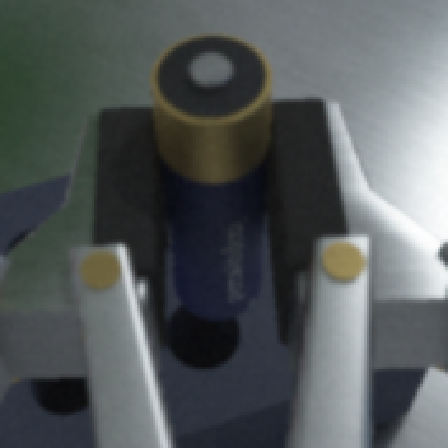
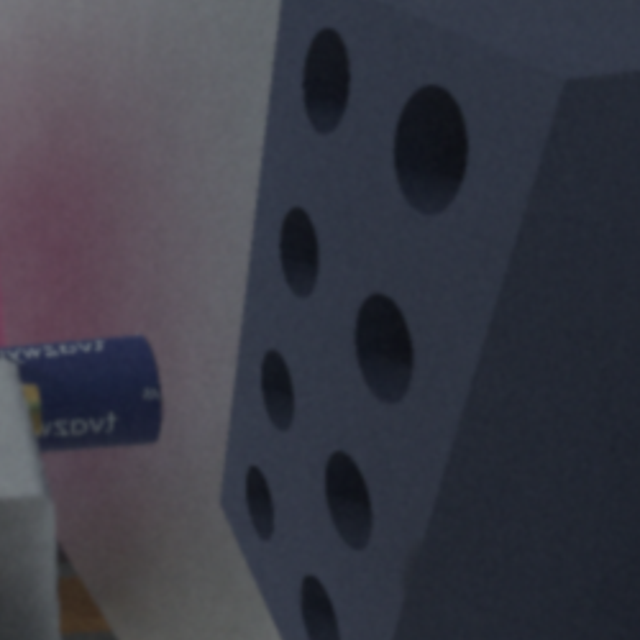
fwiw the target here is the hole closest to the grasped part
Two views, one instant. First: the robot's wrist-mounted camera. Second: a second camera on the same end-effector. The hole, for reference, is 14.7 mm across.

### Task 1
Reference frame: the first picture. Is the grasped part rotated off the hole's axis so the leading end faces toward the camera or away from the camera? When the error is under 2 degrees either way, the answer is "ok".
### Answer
ok

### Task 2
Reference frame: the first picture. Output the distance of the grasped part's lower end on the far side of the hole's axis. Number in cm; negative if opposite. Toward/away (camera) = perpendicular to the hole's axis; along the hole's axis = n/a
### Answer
-0.53

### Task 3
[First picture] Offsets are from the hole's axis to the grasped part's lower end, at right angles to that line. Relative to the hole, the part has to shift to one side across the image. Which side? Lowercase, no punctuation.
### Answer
left
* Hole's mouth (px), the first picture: (202, 333)
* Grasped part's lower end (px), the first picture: (217, 280)
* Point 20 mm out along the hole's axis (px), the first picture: (199, 284)
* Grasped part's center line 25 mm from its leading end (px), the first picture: (214, 194)
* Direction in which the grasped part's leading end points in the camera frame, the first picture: [0.08, 0.65, 0.76]
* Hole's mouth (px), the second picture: (382, 348)
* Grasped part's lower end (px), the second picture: (149, 388)
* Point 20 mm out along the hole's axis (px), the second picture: (224, 362)
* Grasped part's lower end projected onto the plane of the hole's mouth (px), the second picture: (407, 366)
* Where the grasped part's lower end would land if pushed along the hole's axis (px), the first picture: (219, 358)
